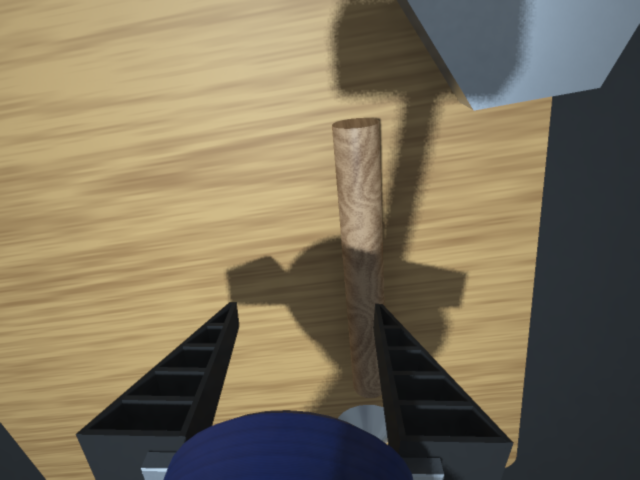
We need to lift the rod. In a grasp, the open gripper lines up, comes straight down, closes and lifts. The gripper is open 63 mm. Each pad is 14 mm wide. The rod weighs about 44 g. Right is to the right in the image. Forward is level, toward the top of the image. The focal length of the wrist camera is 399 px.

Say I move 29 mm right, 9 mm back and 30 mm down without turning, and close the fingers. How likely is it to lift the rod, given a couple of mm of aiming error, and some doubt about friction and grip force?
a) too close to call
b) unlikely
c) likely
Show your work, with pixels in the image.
Open fingertips: (305, 292) and (422, 294)
Their height above the table: 32 mm
Way in: clear.
Between the pads: nothing. They close 9 mm short of it.
Answer: b

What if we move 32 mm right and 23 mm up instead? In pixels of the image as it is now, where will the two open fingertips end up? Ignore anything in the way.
(303, 350) and (457, 352)
